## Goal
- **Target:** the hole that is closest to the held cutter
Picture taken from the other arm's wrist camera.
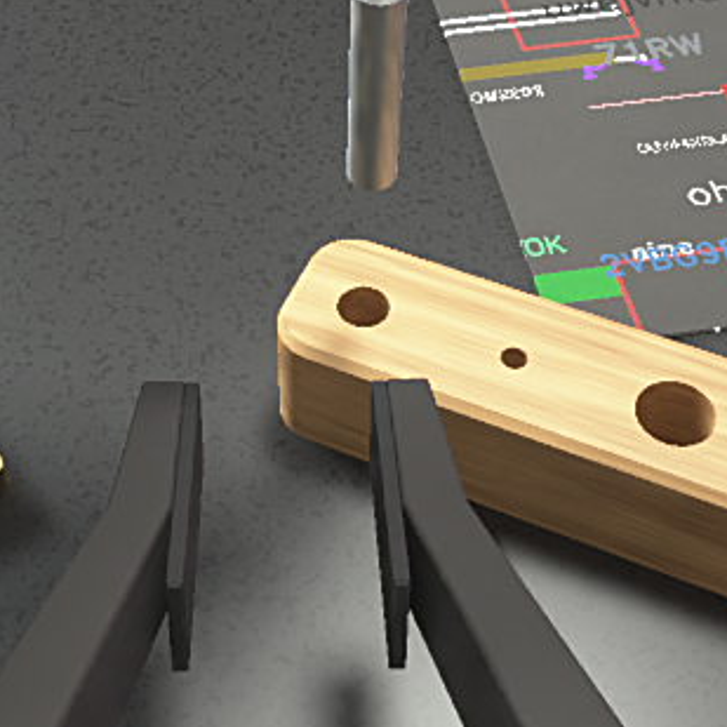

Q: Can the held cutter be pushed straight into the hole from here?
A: Yes. It's lined up and straight, so slide it straight in.
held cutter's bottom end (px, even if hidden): x=371, y=176
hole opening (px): x=363, y=306
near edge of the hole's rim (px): x=362, y=327
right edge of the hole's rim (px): x=390, y=307
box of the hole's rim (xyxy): [336, 286, 390, 327]
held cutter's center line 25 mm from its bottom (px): x=378, y=29
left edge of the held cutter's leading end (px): x=351, y=176
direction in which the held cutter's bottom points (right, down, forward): [0.02, 0.64, 0.77]

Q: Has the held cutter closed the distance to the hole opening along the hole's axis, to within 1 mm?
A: no
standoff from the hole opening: 27.5 mm
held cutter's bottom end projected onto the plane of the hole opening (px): x=366, y=307
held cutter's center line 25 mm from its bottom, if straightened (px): x=378, y=29
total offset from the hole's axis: 0.4 mm
